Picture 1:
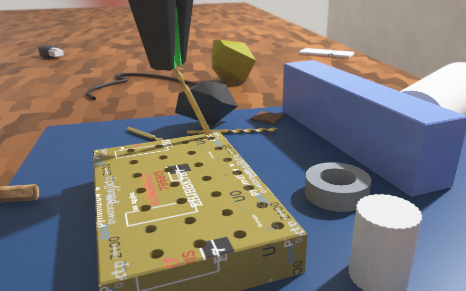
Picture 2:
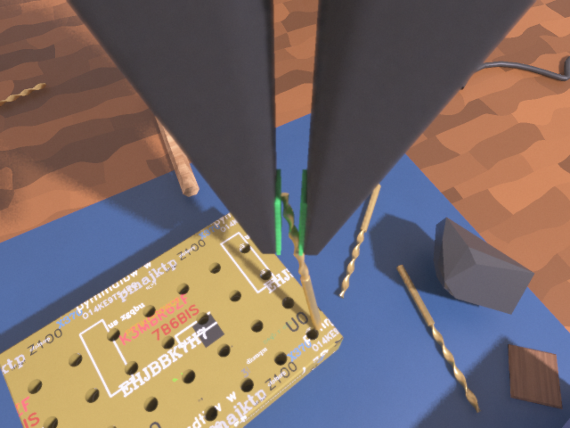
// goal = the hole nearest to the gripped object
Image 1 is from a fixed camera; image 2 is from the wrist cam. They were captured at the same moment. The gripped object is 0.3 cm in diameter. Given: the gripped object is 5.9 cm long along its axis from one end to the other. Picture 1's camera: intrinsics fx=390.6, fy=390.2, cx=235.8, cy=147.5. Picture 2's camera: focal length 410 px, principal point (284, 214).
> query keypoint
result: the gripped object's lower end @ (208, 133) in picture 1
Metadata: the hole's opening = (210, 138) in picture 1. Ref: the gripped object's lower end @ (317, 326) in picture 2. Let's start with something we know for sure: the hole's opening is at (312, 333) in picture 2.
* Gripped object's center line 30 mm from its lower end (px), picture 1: (183, 84)
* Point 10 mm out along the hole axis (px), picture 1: (209, 120)
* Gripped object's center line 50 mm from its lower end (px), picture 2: (289, 220)
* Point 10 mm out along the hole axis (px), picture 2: (314, 325)
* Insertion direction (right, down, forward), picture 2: [0.00, 0.52, 0.86]
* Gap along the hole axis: 1.6 mm
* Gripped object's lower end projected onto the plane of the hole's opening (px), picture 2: (317, 328)
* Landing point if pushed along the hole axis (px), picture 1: (208, 136)

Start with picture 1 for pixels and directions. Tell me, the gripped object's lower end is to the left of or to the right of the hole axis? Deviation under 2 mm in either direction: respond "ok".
ok

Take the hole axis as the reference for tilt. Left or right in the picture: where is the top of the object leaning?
Left

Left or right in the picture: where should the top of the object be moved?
Right

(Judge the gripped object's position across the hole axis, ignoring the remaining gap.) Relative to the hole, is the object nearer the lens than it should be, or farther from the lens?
Farther

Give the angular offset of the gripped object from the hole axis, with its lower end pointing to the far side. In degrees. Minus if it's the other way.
+4.2

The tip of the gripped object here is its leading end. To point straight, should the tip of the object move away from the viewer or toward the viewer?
toward
